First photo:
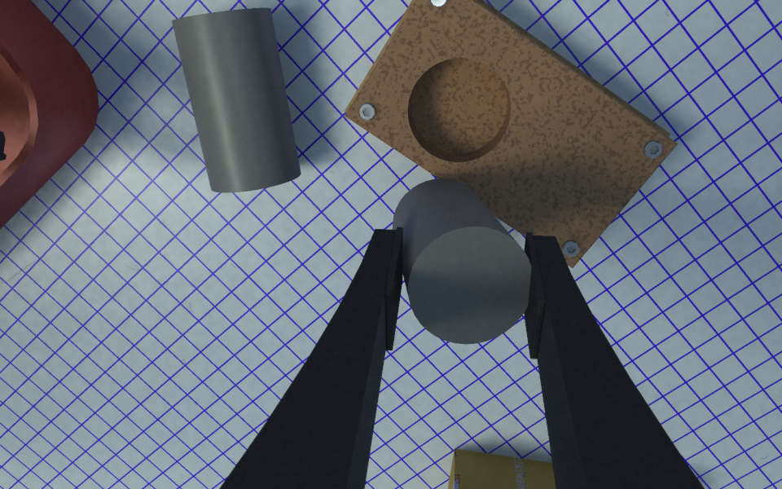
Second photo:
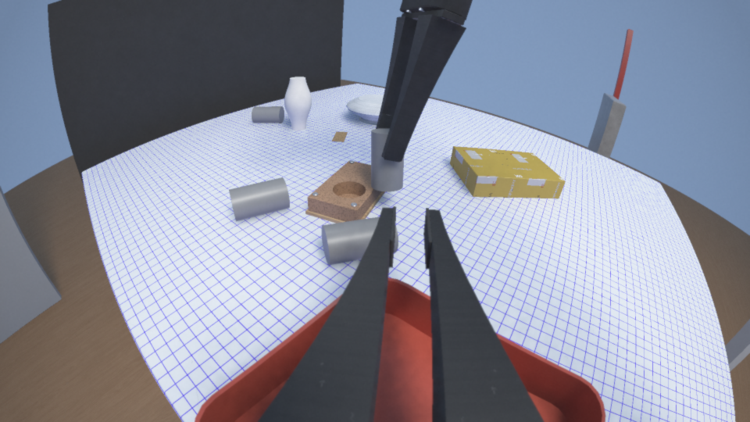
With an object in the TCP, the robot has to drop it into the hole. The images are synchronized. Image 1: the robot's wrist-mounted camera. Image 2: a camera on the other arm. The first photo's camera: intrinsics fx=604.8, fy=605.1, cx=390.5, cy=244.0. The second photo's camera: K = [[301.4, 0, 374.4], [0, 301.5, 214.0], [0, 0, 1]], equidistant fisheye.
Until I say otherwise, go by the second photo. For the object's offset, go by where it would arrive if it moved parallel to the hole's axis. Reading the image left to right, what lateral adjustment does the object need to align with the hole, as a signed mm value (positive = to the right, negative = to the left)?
-36.4 mm
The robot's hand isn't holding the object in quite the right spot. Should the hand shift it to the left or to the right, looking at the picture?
It should shift it to the left.
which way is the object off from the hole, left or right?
right
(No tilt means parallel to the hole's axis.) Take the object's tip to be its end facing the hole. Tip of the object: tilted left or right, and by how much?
Right by 3.4°
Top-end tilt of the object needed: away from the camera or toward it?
The top end needs tilting 9.1° toward the camera.
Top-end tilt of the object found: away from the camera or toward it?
The top end is tilted 9.1° away from the camera.
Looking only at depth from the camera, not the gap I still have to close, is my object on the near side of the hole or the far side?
It's on the far side.
